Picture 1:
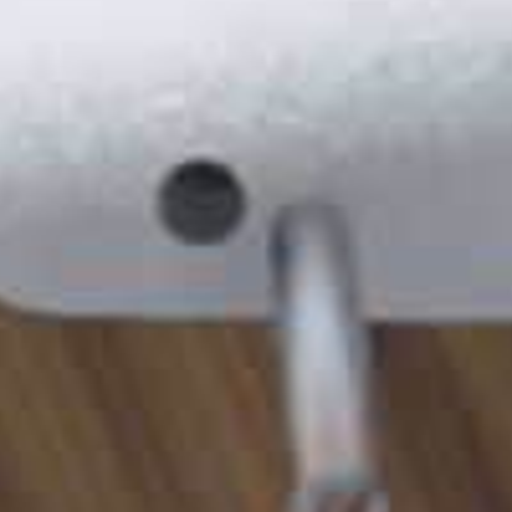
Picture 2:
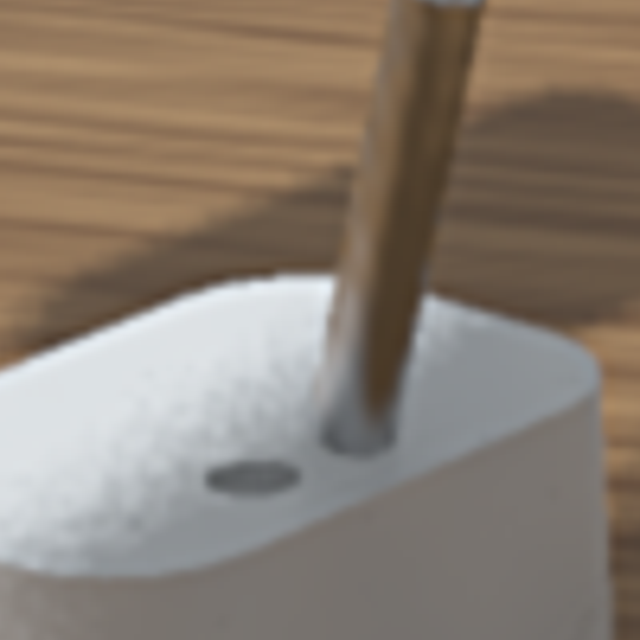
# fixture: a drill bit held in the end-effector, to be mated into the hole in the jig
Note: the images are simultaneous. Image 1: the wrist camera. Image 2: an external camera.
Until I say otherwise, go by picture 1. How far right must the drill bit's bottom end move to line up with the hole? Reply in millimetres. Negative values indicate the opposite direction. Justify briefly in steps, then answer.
Leading end at [309, 230], hole at [201, 202]
Gap along the axis ≈ 0.8 mm
Pushed straight in, it lands at [309, 228]
Its miss has a component of 108.5 px right
Scale that way ≈ 13.24 px/mm
Offset = 108.5 / 13.24 = 8.2 mm
=> -8.2

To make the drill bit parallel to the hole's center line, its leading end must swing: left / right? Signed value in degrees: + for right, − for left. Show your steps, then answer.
Leading end at [309, 230]
30 mm back along its center line: [331, 453]
If it were straight, that would be at [308, 341]
The difference has a component of 22.9 px right
At about 15.85 px/mm, that's 22.9 / 15.85 = 1.4 mm
Its tail end leans asin(1.4 / 30) = 3° that way, so its leading end points left
=> 3

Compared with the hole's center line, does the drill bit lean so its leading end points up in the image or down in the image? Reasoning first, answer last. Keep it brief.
Leading end at [309, 230]
30 mm back along its center line: [331, 453]
If it were straight, that would be at [308, 341]
The difference has a component of 117.8 px down in the image
At about 15.35 px/mm, that's 117.8 / 15.35 = 7.7 mm
Its tail end leans asin(7.7 / 30) = 15° that way, so its leading end points up in the image
=> up

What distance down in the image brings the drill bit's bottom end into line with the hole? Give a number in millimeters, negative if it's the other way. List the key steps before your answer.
Leading end at [309, 230], hole at [201, 202]
Gap along the axis ≈ 0.8 mm
Pushed straight in, it lands at [309, 228]
Its miss has a component of 25.1 px down in the image
Scale that way ≈ 12.95 px/mm
Offset = 25.1 / 12.95 = 1.9 mm
=> -1.9
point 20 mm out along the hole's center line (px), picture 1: [187, 268]
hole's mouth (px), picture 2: [252, 478]
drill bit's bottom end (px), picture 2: [349, 438]
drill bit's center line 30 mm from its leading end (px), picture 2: [424, 68]
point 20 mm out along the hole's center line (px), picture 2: [233, 210]
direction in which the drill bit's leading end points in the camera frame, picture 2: [-0.29, 0.79, 0.54]
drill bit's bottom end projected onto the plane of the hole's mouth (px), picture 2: [350, 449]

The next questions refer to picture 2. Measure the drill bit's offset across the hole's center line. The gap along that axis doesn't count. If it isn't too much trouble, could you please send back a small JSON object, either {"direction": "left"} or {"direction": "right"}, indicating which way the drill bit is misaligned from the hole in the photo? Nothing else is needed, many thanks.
{"direction": "right"}
